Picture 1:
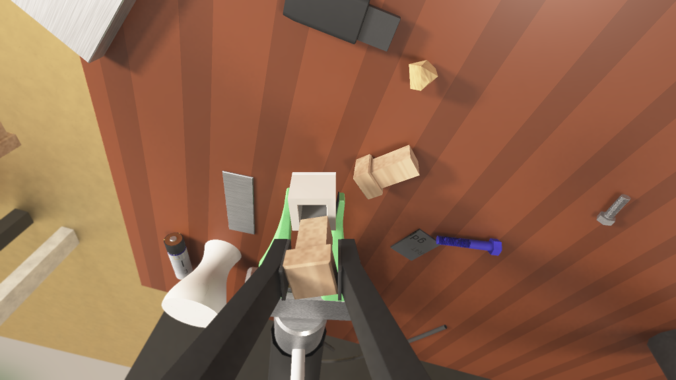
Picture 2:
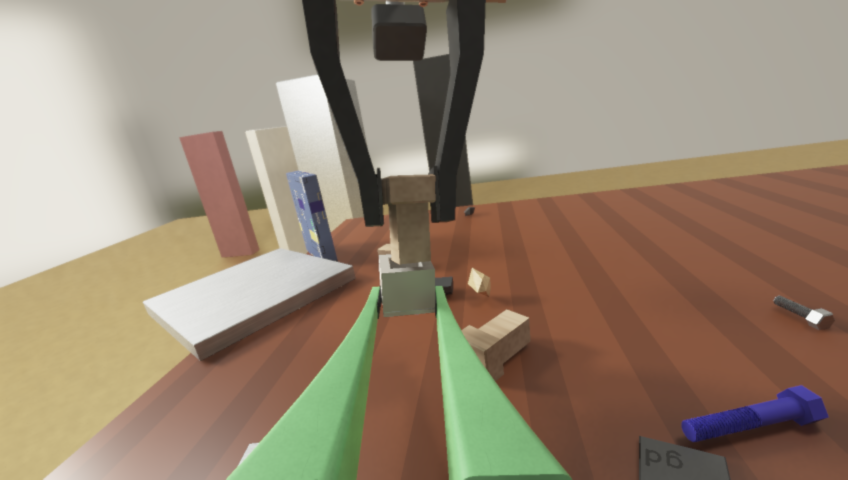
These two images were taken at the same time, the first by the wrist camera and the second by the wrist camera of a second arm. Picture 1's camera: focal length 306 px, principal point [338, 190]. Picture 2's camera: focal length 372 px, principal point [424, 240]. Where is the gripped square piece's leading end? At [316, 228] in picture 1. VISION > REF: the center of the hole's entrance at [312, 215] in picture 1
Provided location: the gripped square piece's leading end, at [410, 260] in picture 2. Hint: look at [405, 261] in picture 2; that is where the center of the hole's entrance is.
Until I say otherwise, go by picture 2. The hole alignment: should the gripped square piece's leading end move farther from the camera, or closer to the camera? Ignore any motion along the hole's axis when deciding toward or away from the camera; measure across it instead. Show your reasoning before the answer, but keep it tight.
Picture 2: tip at [410, 260], hole at [405, 261]
Picture 1: tip at [316, 228], hole at [312, 215]
Let g be the gap along the axis, d the offset away from picture 2's camera, and s the offset to the right in picture 2
s ≈ 2.9 mm
In picture 2 it looks 0.5 mm out along the axis: 0.94 g + 0.35 d = 0.5
In picture 1 it looks 7.6 mm out along the axis: 0.72 g - 0.69 d - 0.01 s = 7.6
Solving: g = 3.3 mm, d = -7.6 mm
Answer: Farther
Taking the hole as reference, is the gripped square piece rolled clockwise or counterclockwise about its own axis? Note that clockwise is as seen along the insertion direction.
Counterclockwise
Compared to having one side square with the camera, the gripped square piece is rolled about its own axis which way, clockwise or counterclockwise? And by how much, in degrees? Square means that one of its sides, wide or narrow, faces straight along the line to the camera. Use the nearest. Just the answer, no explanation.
16° counterclockwise
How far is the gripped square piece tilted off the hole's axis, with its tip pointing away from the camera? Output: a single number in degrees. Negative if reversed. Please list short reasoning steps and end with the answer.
If it were straight, the gripped square piece would be seen about 70° from end-on
It's seen about 81° from end-on
Its rear end leans 81 - 70 = 11° farther from the camera, so its tip points closer to the camera
Answer: -11
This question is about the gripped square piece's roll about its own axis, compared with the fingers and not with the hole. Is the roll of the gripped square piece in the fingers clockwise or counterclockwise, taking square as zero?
Counterclockwise
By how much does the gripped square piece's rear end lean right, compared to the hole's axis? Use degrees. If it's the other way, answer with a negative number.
-1
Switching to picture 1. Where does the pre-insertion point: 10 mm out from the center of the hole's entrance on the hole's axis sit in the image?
[311, 228]
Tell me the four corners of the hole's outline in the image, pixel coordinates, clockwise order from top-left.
[297, 205], [326, 205], [327, 224], [300, 224]
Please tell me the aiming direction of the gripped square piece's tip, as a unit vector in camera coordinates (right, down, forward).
[0.00, -0.50, 0.87]
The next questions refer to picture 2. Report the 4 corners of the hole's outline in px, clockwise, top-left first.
[388, 257], [418, 255], [422, 266], [390, 268]
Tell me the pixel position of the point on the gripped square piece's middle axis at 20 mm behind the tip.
[408, 220]
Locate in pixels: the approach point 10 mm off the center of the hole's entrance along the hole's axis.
[404, 243]
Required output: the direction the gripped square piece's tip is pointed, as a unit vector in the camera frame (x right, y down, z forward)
[0.05, 0.99, 0.11]
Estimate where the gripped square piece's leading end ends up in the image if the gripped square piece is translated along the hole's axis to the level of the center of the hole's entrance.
[411, 266]
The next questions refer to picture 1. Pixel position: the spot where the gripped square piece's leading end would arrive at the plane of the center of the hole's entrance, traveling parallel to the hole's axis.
[317, 224]
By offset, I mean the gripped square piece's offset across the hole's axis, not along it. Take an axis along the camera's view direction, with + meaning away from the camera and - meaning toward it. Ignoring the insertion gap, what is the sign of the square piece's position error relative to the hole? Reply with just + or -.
+
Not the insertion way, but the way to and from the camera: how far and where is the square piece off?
7.5 mm too far from the camera
